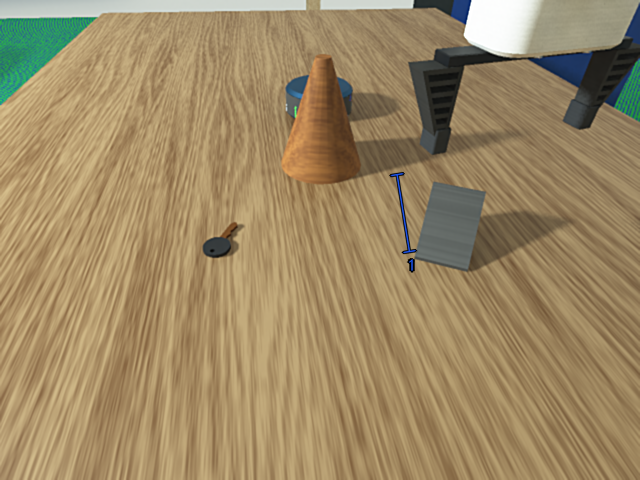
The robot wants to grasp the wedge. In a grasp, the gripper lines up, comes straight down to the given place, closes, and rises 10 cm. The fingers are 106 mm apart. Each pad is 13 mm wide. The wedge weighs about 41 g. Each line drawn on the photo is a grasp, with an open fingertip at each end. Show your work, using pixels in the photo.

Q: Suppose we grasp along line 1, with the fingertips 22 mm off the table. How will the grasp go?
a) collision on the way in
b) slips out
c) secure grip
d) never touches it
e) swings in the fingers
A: Open fingertips: (409, 251) and (397, 174)
Way in: clear.
Between the pads: nothing. They close 9 mm to the side of it.
Answer: d
